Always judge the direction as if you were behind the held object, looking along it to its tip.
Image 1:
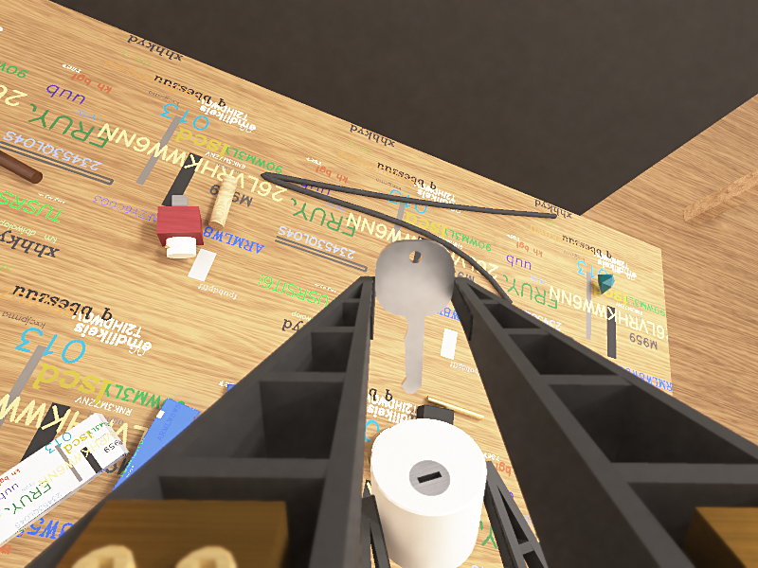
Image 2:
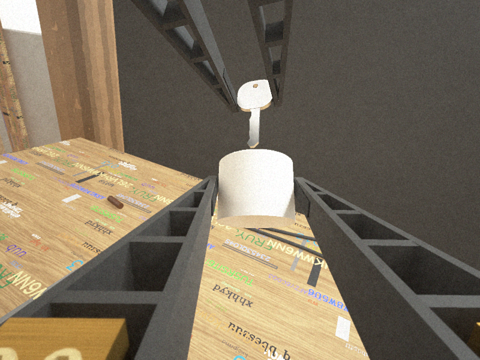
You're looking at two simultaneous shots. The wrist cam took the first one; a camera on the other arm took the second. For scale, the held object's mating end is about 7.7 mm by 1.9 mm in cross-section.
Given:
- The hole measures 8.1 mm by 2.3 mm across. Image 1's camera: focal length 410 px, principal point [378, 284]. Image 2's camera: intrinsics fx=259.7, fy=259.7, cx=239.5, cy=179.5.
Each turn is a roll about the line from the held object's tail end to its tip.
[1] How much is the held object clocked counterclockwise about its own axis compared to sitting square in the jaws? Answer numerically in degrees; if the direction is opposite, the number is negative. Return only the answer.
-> 0
